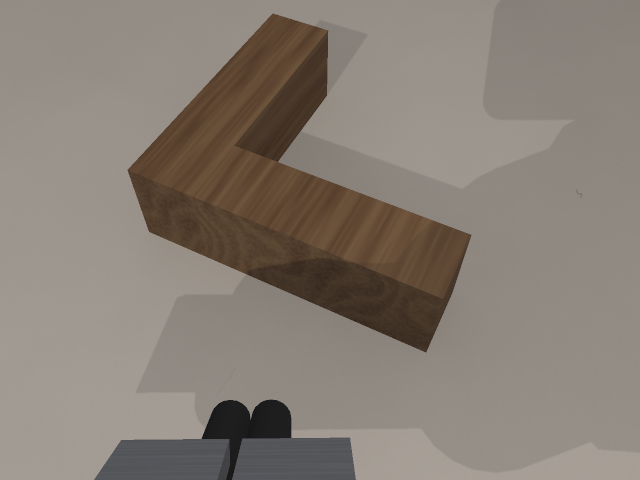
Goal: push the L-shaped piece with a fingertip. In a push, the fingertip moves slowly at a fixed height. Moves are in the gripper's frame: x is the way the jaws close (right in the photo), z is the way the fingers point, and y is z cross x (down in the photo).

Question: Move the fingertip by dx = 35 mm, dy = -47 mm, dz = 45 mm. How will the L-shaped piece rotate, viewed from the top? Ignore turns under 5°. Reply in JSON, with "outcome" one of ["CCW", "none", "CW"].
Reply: {"outcome": "CCW"}

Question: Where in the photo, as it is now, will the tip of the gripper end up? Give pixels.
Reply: [390, 197]

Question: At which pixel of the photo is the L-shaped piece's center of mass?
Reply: [278, 178]
